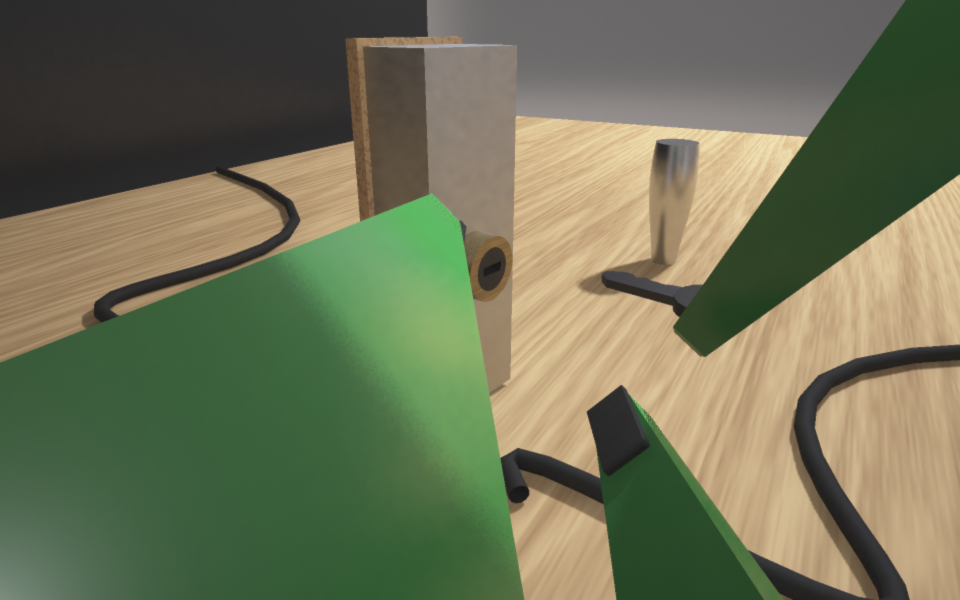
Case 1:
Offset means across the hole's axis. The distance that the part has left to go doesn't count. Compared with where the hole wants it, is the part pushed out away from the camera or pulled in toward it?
Pulled in

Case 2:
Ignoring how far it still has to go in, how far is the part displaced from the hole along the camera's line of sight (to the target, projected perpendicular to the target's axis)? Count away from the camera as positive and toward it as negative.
-3.2 mm

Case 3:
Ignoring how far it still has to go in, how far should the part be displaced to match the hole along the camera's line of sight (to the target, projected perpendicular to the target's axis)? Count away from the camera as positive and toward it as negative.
+3.2 mm

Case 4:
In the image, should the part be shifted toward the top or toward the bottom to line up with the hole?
Toward the bottom

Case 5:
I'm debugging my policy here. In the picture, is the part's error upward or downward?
Upward
